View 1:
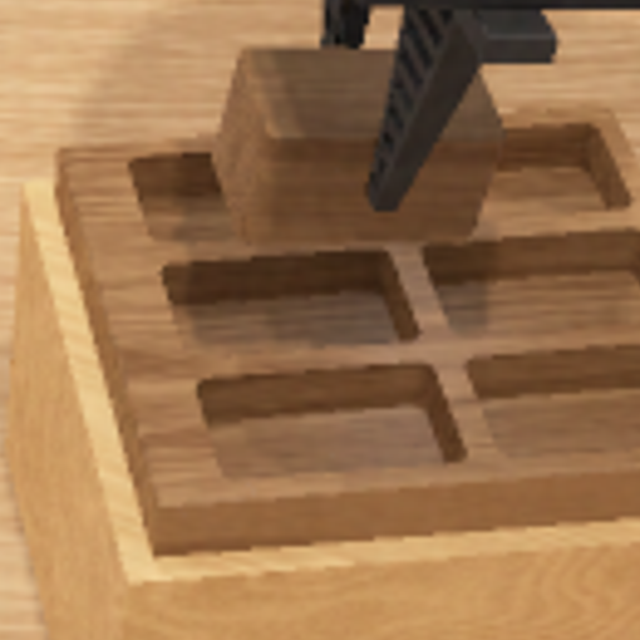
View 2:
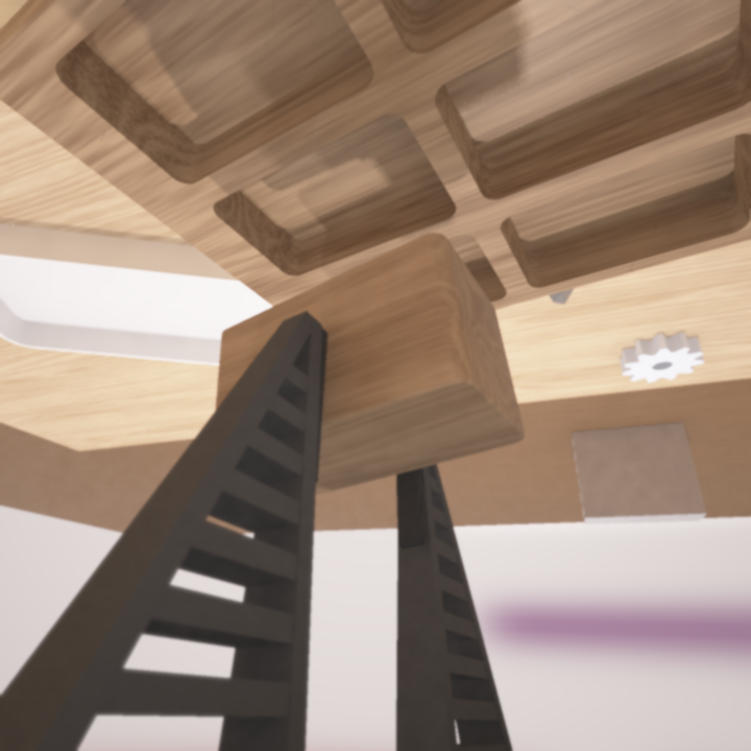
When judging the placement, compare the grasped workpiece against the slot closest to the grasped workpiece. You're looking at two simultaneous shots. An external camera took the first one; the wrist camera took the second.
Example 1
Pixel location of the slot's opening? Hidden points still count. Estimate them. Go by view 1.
(288, 301)
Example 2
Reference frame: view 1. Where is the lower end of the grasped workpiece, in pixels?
(339, 197)
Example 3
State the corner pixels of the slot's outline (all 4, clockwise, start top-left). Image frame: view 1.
(157, 264), (387, 246), (424, 340), (186, 359)
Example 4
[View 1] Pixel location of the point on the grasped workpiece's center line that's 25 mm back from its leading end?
(369, 103)
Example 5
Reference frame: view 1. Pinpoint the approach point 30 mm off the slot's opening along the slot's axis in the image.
(304, 193)
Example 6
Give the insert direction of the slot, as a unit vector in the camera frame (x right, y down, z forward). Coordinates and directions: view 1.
[0.04, 0.73, 0.69]
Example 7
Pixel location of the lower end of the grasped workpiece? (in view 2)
(358, 322)
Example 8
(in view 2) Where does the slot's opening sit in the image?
(333, 210)
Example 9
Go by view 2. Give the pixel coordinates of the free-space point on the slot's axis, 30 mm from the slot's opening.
(323, 320)
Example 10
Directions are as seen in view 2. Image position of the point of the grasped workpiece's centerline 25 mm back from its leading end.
(367, 438)
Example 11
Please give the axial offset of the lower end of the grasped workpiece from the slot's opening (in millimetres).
30.8 mm
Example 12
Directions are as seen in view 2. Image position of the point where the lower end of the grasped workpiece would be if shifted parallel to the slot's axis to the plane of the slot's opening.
(364, 209)
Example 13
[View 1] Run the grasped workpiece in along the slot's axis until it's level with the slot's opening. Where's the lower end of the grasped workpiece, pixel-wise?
(322, 309)
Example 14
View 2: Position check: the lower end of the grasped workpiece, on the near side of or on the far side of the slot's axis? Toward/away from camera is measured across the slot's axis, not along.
Near side
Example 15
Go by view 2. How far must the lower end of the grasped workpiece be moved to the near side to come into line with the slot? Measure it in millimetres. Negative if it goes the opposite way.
-1.4
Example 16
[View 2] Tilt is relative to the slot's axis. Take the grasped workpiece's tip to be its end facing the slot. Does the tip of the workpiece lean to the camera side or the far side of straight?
It leans to the far side, by 3°.
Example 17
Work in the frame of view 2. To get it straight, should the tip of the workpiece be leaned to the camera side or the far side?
Lean it 3° to the camera side.
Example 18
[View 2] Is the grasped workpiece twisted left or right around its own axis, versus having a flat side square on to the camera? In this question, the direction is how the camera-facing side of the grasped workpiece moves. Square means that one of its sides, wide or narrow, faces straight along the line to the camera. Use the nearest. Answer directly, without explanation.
Left
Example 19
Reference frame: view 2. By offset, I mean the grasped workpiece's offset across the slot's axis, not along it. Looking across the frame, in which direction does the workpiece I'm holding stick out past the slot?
To the right.
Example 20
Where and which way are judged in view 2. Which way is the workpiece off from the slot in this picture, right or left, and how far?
Right, 7.2 mm
